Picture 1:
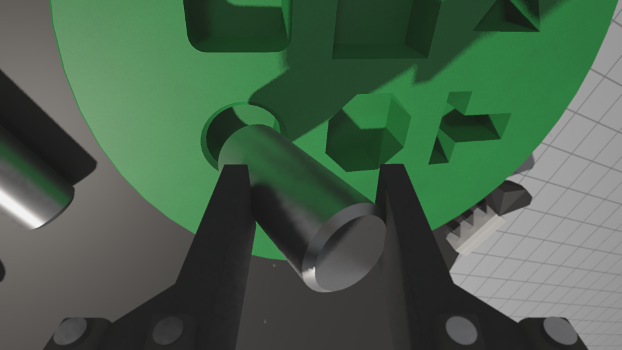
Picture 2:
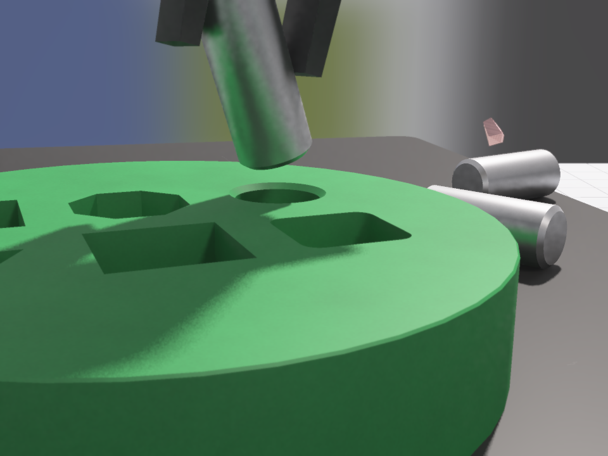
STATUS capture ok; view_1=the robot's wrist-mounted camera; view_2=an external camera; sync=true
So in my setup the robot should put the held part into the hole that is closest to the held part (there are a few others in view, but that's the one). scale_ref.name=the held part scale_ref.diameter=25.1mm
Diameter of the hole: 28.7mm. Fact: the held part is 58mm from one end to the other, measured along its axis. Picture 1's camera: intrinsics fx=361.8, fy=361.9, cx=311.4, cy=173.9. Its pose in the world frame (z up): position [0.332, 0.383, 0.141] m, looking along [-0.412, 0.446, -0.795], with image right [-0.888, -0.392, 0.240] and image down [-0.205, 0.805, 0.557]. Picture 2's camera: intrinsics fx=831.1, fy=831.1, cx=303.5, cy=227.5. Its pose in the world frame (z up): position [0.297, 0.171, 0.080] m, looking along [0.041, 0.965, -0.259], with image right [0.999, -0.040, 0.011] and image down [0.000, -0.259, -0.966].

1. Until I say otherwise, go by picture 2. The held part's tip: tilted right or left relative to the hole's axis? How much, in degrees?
15° right
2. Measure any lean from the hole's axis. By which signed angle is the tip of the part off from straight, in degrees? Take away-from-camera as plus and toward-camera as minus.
+11°
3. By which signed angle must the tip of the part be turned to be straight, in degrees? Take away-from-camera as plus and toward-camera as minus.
-11°
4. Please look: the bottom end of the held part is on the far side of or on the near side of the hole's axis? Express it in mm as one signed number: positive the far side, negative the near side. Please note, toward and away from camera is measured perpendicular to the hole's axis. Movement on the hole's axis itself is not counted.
-1
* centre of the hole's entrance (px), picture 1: [245, 142]
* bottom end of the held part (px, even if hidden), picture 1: [251, 156]
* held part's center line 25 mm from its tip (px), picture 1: [285, 189]
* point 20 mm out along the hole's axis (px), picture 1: [251, 171]
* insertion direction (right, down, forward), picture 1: [-0.24, -0.56, 0.79]
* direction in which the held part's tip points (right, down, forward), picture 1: [-0.53, -0.43, 0.73]
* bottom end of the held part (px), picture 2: [276, 155]
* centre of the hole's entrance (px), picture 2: [277, 192]
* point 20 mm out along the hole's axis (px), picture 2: [277, 133]
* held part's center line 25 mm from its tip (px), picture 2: [256, 84]
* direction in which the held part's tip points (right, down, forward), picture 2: [0.24, 0.87, 0.44]
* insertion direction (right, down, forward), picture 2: [-0.01, 0.97, 0.26]
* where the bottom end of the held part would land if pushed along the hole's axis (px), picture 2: [276, 193]
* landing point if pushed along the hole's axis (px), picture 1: [247, 139]
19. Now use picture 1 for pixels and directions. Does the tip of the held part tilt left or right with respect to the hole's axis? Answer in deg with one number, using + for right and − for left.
-19
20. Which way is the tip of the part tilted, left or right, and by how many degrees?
Left, 19 degrees
